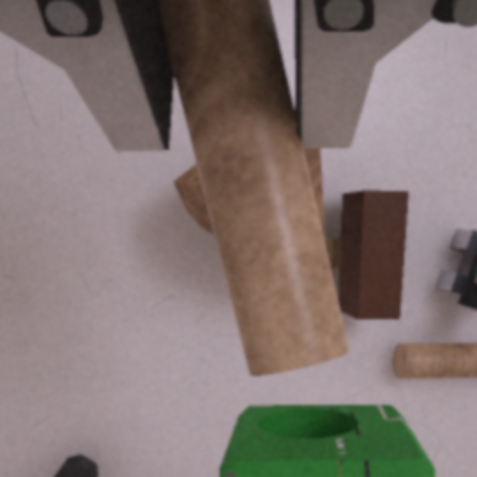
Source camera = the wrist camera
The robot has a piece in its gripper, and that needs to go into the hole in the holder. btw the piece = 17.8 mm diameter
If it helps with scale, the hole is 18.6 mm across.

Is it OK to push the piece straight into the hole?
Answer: No. Tilt the piece's back end 13 degrees right and 5 degrees closer to the camera, pivoting on its leading end. Shift the piece 1.5 mm right and 3.4 mm farther from the camera. Then slide it straight in.
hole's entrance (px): [308, 422]
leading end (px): [299, 362]
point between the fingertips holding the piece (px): [234, 102]
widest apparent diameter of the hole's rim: 101 px
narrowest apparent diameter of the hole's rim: 30 px
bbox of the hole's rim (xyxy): [257, 408, 358, 438]
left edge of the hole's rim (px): [257, 422]
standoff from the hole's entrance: 11.9 mm
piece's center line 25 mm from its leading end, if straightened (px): [298, 213]
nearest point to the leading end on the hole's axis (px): [307, 359]
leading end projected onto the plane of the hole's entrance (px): [299, 427]
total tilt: 14 degrees
